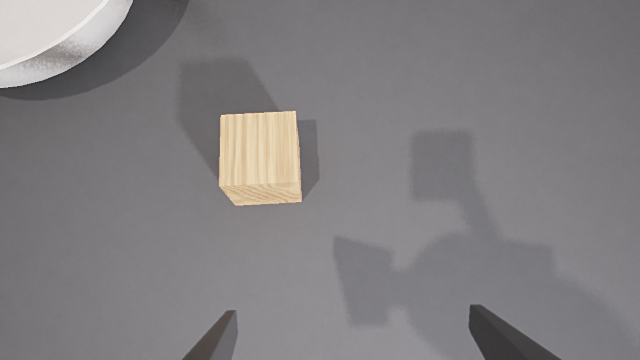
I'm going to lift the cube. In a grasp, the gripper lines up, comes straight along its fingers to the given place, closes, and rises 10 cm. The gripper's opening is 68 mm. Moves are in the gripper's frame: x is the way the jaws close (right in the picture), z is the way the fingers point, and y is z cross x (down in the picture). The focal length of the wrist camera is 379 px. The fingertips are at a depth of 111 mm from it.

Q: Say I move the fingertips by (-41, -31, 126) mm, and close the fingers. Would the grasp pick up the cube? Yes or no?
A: Yes

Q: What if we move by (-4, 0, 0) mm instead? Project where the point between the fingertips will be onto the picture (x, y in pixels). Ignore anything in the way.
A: (339, 318)

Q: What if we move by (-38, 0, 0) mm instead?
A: (222, 321)

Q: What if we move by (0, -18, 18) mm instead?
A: (348, 240)

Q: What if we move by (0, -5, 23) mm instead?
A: (346, 268)
